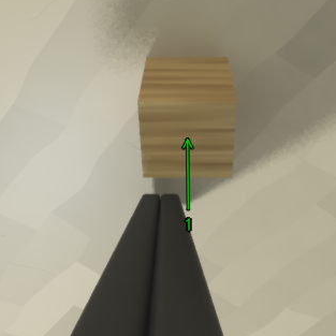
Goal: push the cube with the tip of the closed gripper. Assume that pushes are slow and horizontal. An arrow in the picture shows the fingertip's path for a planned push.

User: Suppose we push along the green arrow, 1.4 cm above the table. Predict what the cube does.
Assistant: It slides along with almost no turn.

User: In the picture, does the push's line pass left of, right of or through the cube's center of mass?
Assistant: Through it

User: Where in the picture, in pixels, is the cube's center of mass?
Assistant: (187, 114)

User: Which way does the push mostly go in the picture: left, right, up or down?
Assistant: up

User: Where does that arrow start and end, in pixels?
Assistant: From (188, 209) to (187, 139)
